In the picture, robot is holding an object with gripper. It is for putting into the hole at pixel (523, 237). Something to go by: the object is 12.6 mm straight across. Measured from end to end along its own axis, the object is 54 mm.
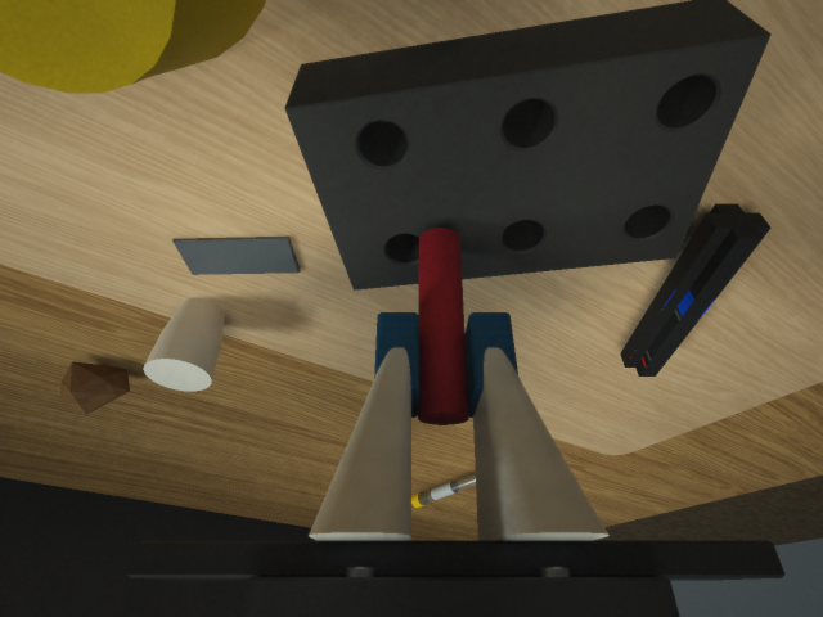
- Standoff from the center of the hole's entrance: 3.3 mm

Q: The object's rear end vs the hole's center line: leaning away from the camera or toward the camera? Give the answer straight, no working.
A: Away

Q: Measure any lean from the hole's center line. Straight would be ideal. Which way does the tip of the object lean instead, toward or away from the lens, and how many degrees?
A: Toward the lens, 11°

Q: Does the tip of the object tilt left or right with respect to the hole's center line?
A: Right
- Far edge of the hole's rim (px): [523, 252]
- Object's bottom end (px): [439, 240]
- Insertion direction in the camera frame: [0.00, -0.77, 0.63]
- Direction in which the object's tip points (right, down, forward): [0.01, -0.89, 0.46]
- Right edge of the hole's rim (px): [543, 234]
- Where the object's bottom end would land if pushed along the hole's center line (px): [439, 233]
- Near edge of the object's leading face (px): [435, 227]

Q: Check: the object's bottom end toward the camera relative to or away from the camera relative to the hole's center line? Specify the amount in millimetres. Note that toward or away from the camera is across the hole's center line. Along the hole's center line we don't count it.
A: Toward, 7.4 mm
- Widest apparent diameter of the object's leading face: 41 px
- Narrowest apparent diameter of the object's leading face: 25 px
